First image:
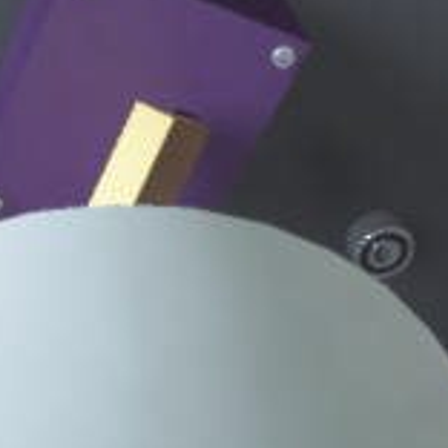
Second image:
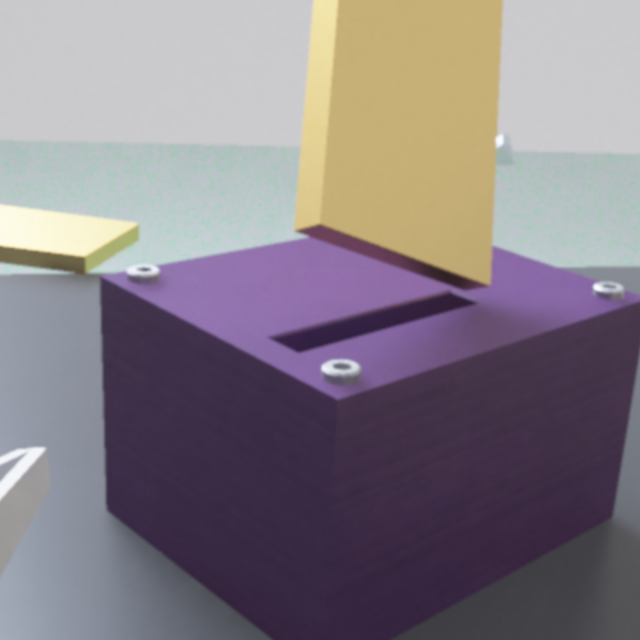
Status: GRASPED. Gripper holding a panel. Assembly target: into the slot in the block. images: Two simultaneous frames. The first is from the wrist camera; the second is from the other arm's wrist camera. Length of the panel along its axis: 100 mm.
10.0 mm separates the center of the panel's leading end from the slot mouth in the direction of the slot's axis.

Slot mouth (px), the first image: [155, 179]
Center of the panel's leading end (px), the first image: [166, 195]
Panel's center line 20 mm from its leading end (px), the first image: [157, 200]
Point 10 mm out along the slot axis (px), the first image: [159, 200]
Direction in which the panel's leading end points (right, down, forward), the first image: [0.17, -0.02, 0.99]
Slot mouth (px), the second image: [381, 318]
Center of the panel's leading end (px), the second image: [398, 261]
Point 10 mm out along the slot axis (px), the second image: [385, 261]
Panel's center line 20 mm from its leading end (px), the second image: [406, 148]
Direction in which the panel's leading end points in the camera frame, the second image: [-0.06, 0.97, -0.22]
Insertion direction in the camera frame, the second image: [-0.08, 0.93, 0.36]
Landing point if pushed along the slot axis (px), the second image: [394, 317]
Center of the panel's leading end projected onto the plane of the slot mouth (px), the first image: [162, 174]
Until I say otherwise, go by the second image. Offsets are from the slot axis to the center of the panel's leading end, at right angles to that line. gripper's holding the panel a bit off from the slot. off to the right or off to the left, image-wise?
to the right
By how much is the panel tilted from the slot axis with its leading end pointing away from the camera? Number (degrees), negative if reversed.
-34
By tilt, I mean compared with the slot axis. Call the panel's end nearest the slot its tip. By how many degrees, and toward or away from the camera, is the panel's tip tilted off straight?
34 degrees, toward the camera.
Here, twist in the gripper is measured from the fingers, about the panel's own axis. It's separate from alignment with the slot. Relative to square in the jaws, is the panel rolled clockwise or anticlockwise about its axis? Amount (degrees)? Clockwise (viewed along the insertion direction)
Clockwise, 27 deg
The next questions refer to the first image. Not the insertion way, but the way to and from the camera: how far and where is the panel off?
1.1 mm too close to the camera
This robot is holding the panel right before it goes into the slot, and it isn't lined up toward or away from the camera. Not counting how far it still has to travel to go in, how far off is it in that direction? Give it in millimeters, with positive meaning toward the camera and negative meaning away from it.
+1.1 mm
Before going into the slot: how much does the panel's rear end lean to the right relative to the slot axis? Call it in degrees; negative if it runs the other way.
-7
